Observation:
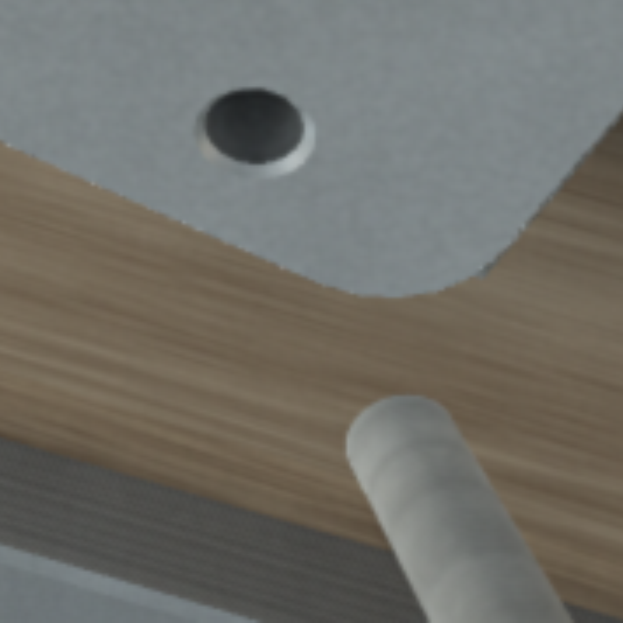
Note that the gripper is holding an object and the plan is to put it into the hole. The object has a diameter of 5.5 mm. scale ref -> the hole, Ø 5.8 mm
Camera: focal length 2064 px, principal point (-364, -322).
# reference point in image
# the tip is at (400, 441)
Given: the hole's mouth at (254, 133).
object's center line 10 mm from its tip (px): (479, 584)
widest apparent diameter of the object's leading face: 111 px
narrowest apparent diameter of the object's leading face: 90 px
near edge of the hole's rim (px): (250, 95)
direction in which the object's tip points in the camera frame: [-0.01, -0.30, 0.95]
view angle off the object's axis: 42°
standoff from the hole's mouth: 22.5 mm
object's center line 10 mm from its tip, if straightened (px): (422, 611)
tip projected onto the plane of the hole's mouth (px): (363, 145)
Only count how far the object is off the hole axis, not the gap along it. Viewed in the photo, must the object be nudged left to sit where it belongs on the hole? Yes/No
Yes
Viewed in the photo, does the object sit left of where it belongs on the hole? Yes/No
No
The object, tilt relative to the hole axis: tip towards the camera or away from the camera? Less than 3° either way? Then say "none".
away
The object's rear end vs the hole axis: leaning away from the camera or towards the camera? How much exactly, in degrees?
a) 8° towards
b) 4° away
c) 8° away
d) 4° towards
a
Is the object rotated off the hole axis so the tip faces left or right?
left
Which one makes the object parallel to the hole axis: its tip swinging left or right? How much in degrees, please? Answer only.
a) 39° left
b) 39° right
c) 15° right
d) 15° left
c
